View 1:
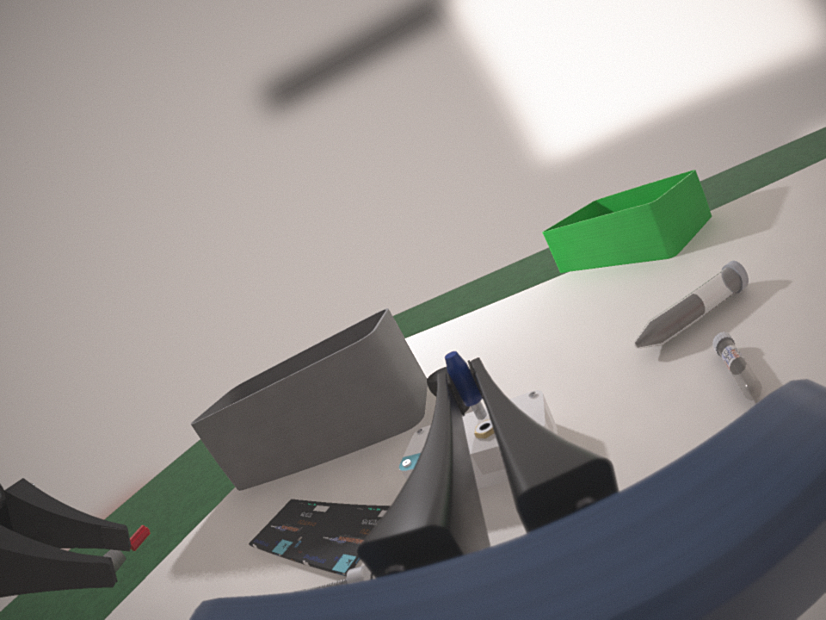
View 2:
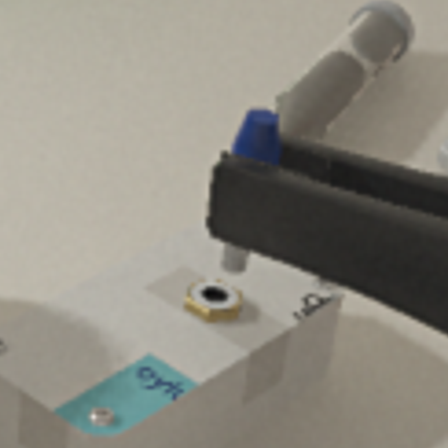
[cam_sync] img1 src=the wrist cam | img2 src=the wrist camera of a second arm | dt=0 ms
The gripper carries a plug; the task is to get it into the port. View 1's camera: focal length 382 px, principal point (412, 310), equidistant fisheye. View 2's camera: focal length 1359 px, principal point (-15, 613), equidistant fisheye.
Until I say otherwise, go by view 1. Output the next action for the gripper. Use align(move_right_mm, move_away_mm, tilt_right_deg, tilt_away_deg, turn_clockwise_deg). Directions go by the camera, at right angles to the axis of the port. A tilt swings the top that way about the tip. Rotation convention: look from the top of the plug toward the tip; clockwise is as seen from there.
align(-1.2, 2.9, 0, 3, 0)
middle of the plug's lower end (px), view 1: (482, 417)
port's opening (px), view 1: (484, 426)
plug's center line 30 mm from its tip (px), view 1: (457, 367)
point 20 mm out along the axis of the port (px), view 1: (468, 395)
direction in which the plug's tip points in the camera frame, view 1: [0.46, 0.86, 0.22]
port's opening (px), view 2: (214, 294)
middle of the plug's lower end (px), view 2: (232, 269)
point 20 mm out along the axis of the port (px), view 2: (223, 215)
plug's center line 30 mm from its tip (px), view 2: (256, 146)
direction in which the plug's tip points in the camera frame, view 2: [-0.04, 0.64, 0.76]
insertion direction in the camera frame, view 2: [0.01, 0.66, 0.75]
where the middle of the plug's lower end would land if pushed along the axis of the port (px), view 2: (229, 296)
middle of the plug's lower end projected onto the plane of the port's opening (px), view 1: (488, 428)
